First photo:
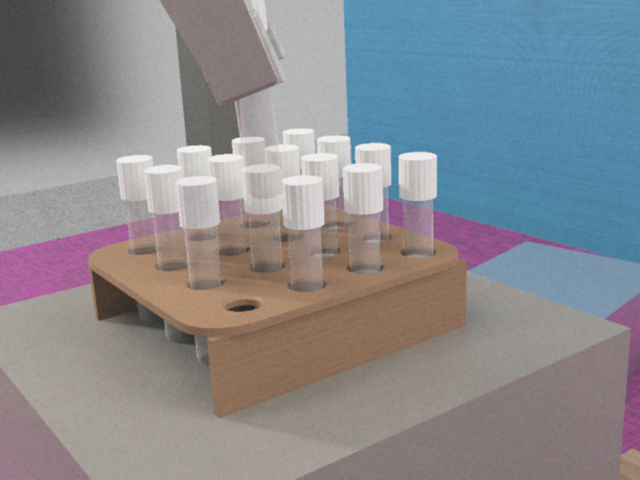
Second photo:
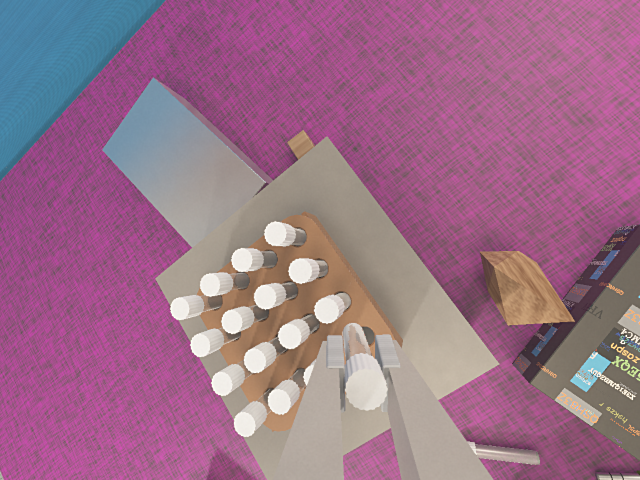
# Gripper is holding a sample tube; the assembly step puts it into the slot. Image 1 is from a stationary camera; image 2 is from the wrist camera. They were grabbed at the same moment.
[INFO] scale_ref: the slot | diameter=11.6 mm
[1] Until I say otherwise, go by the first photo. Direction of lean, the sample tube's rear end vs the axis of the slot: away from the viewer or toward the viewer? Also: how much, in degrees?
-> toward, 14°
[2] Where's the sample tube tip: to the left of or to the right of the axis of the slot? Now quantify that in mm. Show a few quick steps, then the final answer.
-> Tip at (266, 191), slot at (242, 303)
Gap along the axis ≈ 35.7 mm
Pushed straight in, it lands at (273, 301)
Its miss has a component of 31.0 px to the right
Scale that way ≈ 3.2 px/mm
Offset = 31.0 / 3.2 = 9.7 mm
Answer: right, 9.7 mm
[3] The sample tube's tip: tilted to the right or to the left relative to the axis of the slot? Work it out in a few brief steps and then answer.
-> Tip at (266, 191)
20 mm back along its center line: (257, 130)
If it were straight, that would be at (262, 125)
The difference has a component of 5.0 px to the left
At about 3.46 px/mm, that's 5.0 / 3.46 = 1.4 mm
Its rear end leans asin(1.4 / 20) = 4° that way, so its tip points to the right
Answer: right
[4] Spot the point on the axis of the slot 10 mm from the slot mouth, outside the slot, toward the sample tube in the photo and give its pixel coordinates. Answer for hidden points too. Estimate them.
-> (240, 273)
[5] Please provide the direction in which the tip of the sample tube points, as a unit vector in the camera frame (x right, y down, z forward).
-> [0.09, 0.85, 0.53]
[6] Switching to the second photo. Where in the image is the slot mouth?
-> (364, 336)
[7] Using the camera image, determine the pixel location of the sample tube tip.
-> (352, 332)
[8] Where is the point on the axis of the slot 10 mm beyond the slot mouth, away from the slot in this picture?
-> (362, 340)
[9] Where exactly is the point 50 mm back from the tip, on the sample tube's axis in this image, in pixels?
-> (362, 372)
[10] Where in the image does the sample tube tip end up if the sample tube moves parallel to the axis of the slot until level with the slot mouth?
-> (363, 320)
